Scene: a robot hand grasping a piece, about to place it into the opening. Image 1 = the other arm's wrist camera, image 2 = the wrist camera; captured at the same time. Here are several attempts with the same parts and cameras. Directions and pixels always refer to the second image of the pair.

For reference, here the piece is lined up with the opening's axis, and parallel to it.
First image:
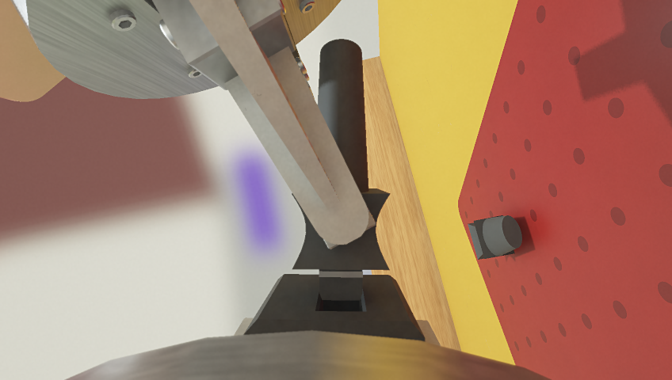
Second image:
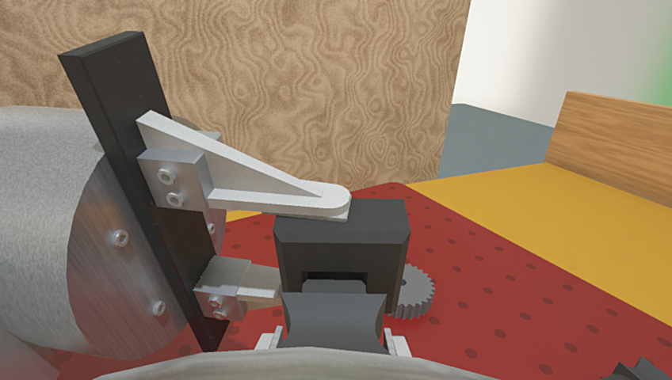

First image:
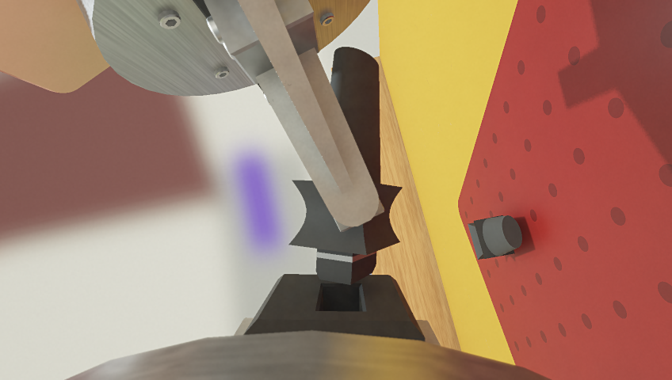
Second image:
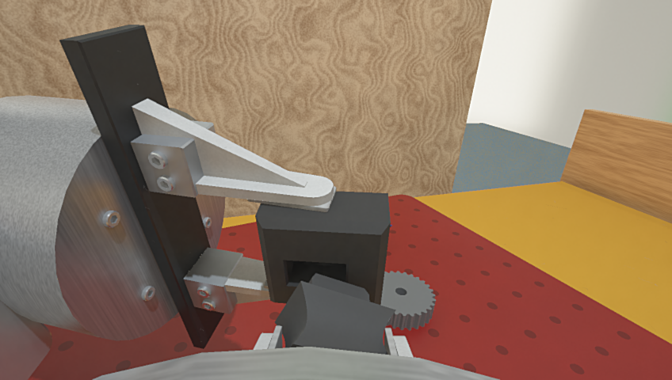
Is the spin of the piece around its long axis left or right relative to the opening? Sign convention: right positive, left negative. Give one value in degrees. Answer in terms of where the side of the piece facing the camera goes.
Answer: +25

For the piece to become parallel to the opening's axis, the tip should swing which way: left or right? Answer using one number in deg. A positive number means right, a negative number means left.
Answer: +4

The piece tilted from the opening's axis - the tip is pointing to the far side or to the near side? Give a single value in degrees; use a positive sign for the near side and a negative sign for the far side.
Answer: +2

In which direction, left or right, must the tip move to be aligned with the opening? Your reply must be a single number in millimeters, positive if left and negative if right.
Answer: +6

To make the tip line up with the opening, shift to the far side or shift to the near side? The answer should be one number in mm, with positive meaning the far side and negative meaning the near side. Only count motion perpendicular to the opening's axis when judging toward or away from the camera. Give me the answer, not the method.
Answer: -1

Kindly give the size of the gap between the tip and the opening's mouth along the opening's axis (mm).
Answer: 3 mm

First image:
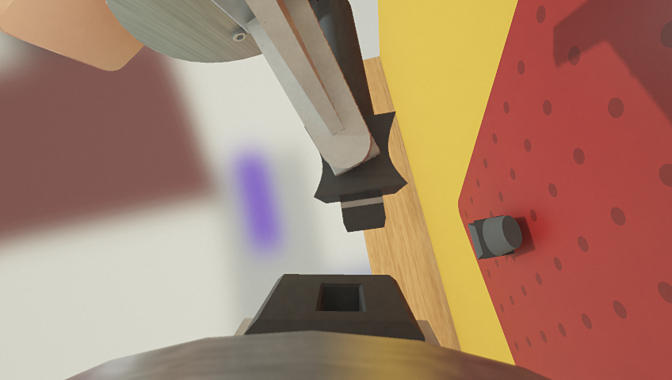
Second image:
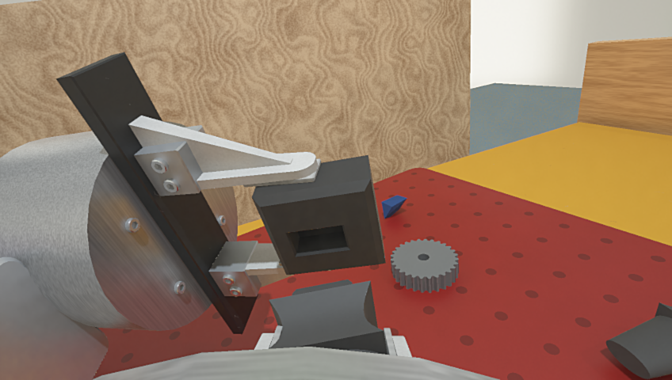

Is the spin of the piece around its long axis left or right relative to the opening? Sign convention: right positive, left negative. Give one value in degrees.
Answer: +2

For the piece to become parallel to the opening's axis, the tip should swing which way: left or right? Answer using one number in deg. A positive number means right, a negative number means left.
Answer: +6

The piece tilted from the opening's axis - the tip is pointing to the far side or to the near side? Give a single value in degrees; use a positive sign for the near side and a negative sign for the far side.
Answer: -10

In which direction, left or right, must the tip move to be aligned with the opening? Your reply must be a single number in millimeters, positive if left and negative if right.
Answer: +3

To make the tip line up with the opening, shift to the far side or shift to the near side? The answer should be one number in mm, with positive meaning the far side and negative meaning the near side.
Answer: -6

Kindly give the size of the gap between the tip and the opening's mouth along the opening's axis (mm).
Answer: 17 mm

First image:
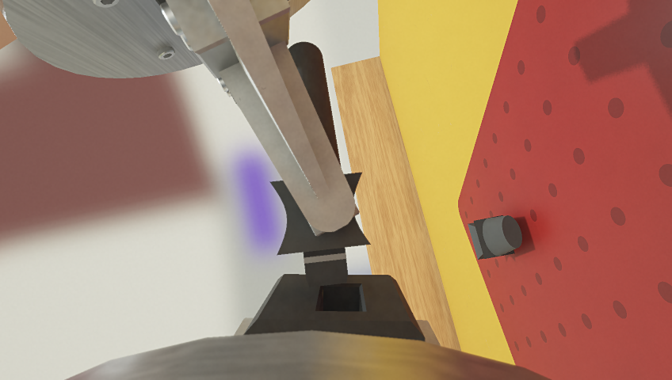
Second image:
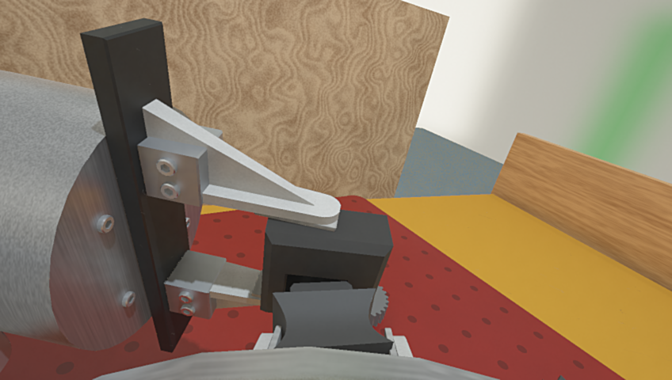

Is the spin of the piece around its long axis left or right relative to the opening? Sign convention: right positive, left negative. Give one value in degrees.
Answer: -4

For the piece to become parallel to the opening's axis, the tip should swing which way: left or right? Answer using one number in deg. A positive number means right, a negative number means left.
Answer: +7

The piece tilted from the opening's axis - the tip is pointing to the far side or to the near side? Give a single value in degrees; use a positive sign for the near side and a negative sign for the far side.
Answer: -6

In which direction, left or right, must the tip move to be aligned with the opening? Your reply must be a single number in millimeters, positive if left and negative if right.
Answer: +2

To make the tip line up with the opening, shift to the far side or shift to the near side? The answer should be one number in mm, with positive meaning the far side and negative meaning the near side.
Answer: +3

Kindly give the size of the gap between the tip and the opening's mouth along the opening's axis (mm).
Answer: 4 mm

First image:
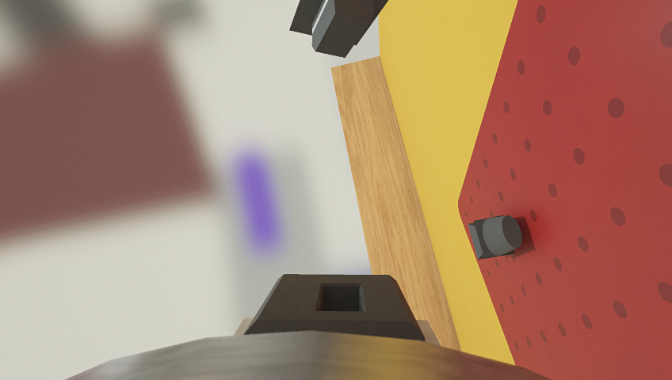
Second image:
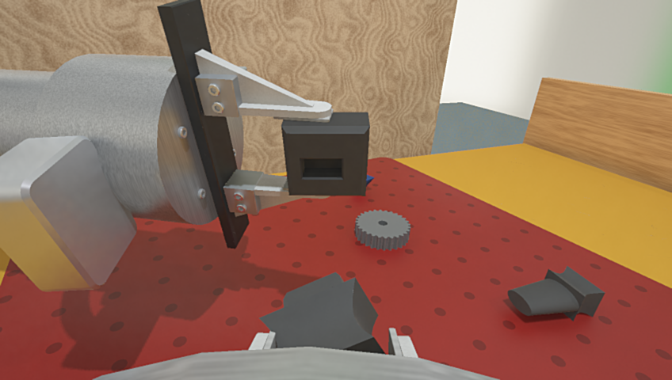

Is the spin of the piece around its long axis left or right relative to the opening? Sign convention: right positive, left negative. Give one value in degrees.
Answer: -22

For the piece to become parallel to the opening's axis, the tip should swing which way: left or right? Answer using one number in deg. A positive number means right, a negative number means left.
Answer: +13

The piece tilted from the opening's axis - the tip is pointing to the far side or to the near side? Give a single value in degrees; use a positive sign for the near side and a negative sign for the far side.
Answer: -1

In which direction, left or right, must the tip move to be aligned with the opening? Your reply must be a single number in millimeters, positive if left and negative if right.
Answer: +2

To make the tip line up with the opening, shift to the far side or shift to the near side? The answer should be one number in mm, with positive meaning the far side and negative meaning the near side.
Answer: 0

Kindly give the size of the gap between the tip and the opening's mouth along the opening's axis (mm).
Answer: 67 mm

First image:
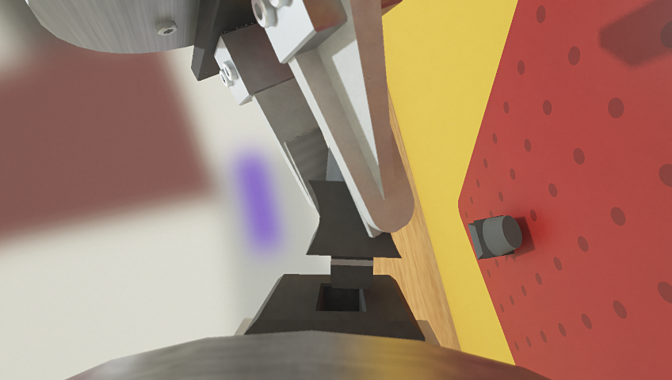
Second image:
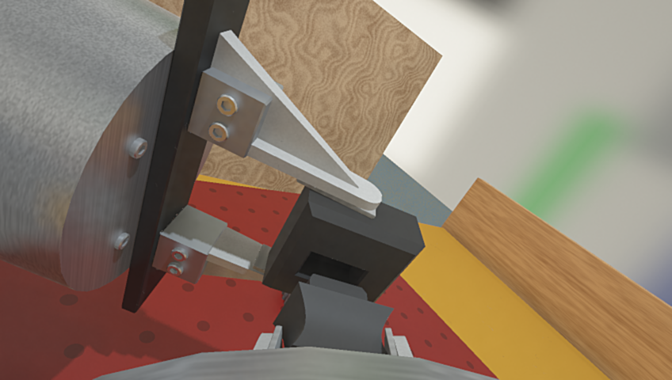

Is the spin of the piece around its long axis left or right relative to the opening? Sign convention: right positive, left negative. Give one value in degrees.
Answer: -2

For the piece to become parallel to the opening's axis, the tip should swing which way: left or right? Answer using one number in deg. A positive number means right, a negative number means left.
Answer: 0

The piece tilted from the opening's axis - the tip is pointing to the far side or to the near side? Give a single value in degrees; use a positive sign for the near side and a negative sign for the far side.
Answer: +2

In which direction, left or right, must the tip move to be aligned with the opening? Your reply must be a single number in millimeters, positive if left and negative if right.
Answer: 0

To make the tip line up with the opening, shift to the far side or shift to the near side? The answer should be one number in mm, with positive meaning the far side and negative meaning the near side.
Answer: -2

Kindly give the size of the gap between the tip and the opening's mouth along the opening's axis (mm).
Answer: 4 mm
